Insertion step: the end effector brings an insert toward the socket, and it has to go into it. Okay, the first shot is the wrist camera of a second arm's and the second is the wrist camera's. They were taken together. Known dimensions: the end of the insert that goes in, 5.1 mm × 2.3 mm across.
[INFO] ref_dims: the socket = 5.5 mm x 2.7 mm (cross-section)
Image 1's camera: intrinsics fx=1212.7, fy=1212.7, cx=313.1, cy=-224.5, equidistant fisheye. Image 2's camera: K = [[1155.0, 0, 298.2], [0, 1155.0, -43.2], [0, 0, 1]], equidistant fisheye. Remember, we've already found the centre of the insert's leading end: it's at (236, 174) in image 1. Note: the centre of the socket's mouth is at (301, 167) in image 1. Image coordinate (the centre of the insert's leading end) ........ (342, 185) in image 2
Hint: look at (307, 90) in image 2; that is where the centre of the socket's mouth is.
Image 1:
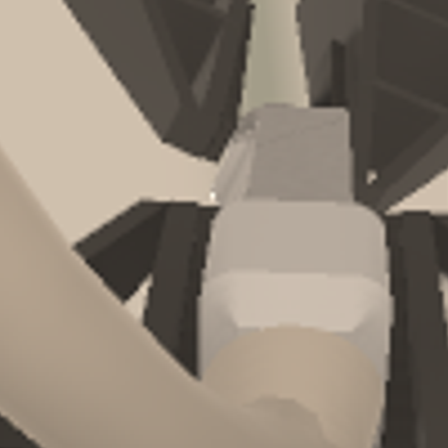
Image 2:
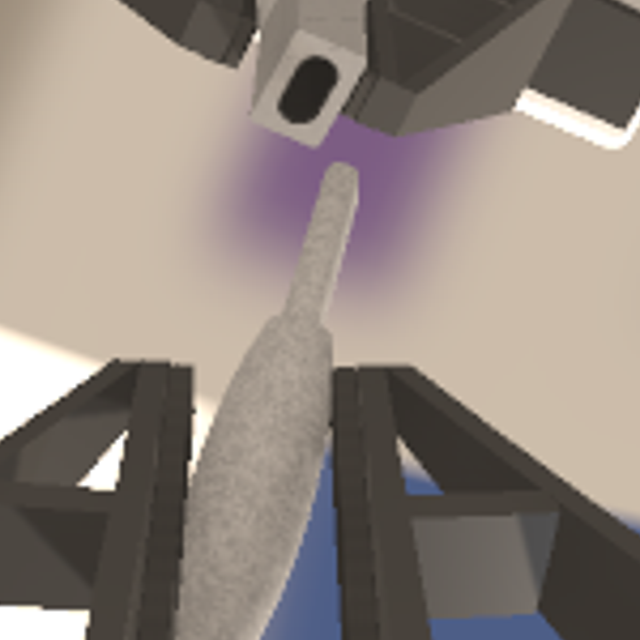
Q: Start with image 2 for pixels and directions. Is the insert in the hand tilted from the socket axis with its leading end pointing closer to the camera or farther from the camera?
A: Closer

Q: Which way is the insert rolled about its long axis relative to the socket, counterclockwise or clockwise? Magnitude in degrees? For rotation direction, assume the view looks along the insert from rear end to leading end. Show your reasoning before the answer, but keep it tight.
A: Across its leading end, its midline runs from (326, 182) to (358, 188)
Matched to the socket, that would run from (327, 178) to (357, 191)
So it's rolled about 24° counterclockwise
So: Counterclockwise, 24°

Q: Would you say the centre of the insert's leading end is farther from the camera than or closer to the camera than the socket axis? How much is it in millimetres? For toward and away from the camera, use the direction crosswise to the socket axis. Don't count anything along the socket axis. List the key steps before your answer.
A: Image 2: leading end at (342, 185), socket at (307, 90)
Image 1: leading end at (236, 174), socket at (301, 167)
Let g be the gap along the axis, d the offset away from image 2's camera, and s the offset to the right in image 2
s ≈ 2.5 mm
In image 2 it looks 6.5 mm out along the axis: 0.51 g + 0.86 d - 0.03 s = 6.5
In image 1 it looks -0.7 mm out along the axis: 0.44 g - 0.81 d + 0.39 s = -0.7
Solving: g = 4.9 mm, d = 4.7 mm
So: Farther, 4.7 mm

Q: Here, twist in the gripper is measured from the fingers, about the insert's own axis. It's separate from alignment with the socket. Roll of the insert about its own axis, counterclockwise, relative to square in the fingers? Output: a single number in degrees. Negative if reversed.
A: 3

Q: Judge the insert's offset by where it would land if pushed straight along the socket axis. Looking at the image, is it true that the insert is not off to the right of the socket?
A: No

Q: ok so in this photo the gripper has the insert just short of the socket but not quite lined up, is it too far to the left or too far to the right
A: too far to the right

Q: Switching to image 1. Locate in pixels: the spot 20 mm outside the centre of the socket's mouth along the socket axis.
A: (305, 53)

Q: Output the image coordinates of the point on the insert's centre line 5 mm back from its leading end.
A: (245, 167)

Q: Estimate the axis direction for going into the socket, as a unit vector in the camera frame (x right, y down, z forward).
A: [-0.01, 0.14, -0.99]

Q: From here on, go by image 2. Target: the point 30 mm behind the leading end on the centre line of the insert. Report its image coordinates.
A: (222, 589)

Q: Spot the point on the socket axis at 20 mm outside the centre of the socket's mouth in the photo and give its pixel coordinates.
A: (301, 268)

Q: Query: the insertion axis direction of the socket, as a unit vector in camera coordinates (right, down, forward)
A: [0.03, -0.40, 0.92]

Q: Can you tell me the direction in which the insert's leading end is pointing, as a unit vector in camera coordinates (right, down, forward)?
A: [0.24, -0.63, 0.74]

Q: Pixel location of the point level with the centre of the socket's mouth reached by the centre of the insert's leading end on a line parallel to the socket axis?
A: (342, 146)

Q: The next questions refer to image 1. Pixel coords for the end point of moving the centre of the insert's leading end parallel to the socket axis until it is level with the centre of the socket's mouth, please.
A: (231, 208)
